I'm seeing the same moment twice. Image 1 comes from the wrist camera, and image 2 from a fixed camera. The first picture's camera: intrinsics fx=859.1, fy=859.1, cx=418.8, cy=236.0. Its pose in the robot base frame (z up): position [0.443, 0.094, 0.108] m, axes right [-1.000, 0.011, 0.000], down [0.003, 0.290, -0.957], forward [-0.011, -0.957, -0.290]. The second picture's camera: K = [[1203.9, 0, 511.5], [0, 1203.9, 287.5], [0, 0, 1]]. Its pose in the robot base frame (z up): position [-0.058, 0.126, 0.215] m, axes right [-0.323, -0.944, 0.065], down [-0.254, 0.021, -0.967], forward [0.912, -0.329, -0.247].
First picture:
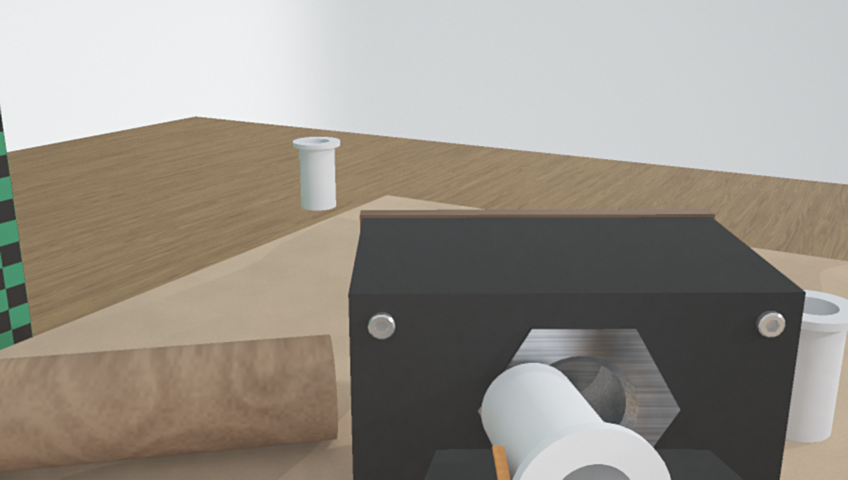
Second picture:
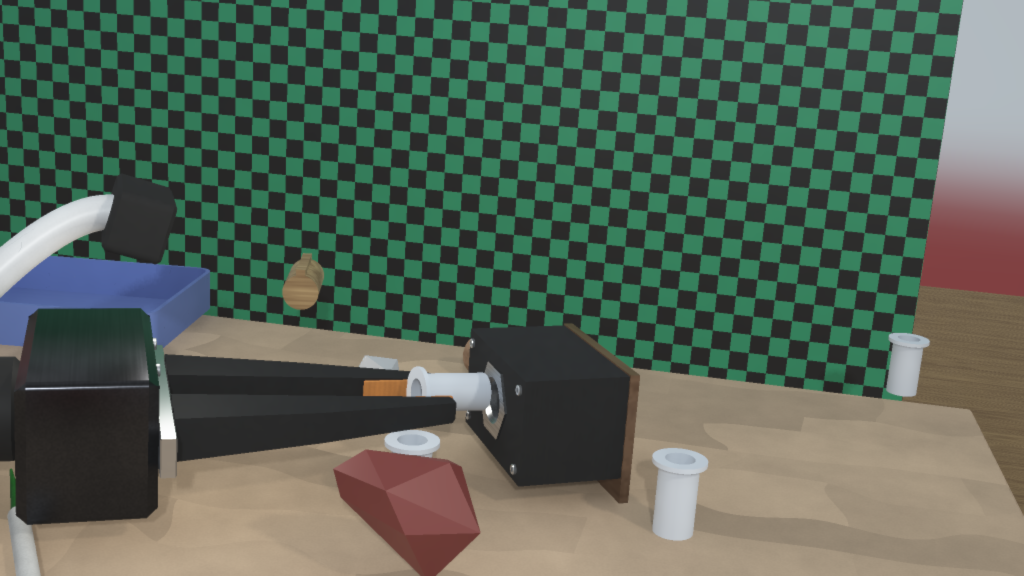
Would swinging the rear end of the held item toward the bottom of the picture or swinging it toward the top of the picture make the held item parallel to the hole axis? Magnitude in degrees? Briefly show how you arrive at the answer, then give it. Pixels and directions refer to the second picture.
Tip at (482, 391)
30 mm back along its center line: (420, 392)
If it were straight, that would be at (417, 394)
The difference has a component of 1.9 px toward the top of the picture
At about 2.31 px/mm, that's 1.9 / 2.31 = 0.8 mm
Its rear end leans asin(0.8 / 30) = 2° that way, so its tip points toward the bottom of the picture
Final answer: down, 2°
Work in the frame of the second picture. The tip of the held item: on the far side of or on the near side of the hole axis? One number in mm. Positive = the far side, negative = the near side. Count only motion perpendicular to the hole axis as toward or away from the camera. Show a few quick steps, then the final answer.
The second picture: tip at (482, 391), hole at (491, 400)
The first picture: tip at (529, 409), hole at (579, 410)
Let g be the gap along the axis, d the offset away from the second picture's camera, and s the offset downward in the second picture
s ≈ -4.1 mm
In the second picture it looks 3.8 mm out along the axis: 0.95 g + 0.31 d = 3.8
In the first picture it looks -7.8 mm across the axis (right is positive): -1.0 d - 0.03 s = -7.8
Solving: g = 1.4 mm, d = 7.9 mm
Final answer: 7.9
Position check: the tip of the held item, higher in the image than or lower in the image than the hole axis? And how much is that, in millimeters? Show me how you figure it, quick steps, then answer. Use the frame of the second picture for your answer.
Tip at (482, 391), hole at (491, 400)
Gap along the axis ≈ 1.4 mm
Pushed straight in, it lands at (485, 391)
Its miss has a component of 9.3 px toward the top of the picture
Scale that way ≈ 2.27 px/mm
Offset = 9.3 / 2.27 = 4.1 mm
Final answer: higher, 4.1 mm
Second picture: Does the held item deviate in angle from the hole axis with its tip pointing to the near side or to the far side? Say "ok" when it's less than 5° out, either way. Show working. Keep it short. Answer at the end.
If it were straight, the held item would be seen about 72° from end-on
It's seen about 64° from end-on
Its rear end leans 72 - 64 = 8° to the near side, so its tip points to the far side
Final answer: far side
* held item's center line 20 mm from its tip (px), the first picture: (565, 464)
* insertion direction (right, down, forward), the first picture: [-0.01, -0.29, 0.96]
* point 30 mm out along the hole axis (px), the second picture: (425, 403)
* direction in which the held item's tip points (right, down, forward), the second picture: [0.89, 0.02, 0.46]
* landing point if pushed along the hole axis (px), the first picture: (528, 405)
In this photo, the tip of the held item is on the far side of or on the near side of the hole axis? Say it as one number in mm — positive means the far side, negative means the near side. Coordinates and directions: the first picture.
-3.9
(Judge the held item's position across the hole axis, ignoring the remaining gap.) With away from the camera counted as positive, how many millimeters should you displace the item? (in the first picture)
3.9 mm
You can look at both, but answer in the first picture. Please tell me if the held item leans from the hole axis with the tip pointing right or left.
left
